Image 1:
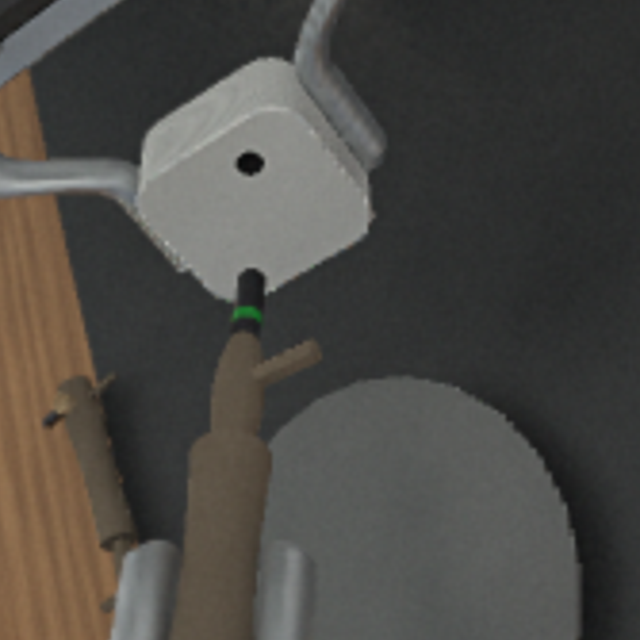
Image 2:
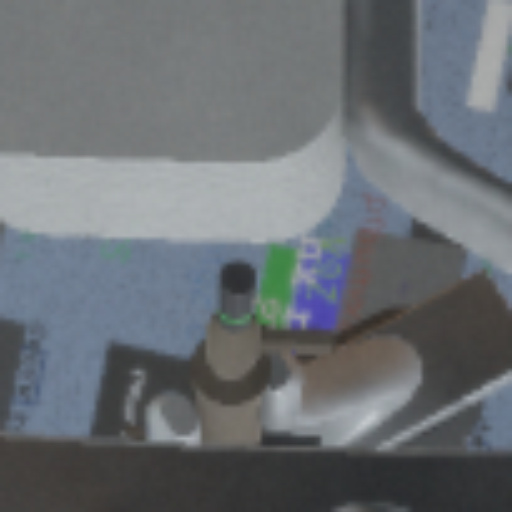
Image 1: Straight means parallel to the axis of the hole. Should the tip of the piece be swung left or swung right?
It should be swung left.
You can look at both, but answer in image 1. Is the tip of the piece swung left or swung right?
It's swung right.
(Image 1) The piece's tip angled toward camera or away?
toward
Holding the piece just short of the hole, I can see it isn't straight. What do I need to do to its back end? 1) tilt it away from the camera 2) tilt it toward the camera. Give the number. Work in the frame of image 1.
2
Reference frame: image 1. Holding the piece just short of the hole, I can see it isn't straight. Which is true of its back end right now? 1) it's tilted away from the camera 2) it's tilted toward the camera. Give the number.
1
